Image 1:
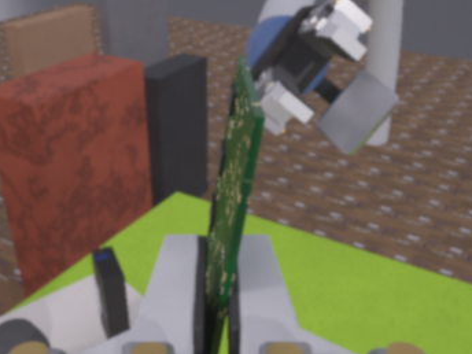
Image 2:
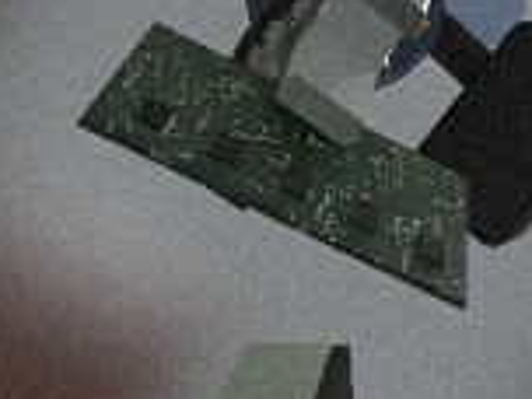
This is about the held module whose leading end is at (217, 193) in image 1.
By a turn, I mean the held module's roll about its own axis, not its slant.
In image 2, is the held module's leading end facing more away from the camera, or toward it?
toward
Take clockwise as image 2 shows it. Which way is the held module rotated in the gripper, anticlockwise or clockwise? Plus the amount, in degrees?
anticlockwise, 9.2 degrees
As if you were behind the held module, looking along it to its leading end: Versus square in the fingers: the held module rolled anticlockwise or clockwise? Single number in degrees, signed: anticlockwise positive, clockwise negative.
-9.2
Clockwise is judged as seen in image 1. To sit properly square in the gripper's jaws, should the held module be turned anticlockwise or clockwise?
anticlockwise
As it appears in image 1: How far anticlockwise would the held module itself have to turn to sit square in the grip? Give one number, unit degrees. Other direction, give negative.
9.2
